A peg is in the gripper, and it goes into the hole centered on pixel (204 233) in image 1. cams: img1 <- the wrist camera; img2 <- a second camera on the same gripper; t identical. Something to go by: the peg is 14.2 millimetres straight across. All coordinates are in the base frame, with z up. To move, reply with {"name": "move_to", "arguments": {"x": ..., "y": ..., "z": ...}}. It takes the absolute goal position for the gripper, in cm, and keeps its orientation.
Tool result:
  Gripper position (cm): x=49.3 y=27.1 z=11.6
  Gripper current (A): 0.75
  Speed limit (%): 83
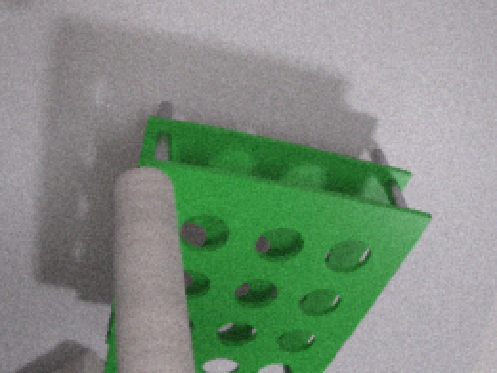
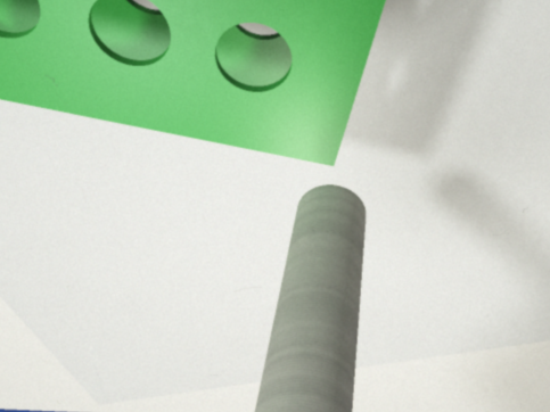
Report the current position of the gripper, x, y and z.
x=49.3 y=27.1 z=11.6
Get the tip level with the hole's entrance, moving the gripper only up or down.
{"name": "move_to", "arguments": {"x": 49.3, "y": 27.1, "z": 10.4}}
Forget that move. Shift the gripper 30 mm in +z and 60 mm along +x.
{"name": "move_to", "arguments": {"x": 55.3, "y": 27.1, "z": 14.6}}
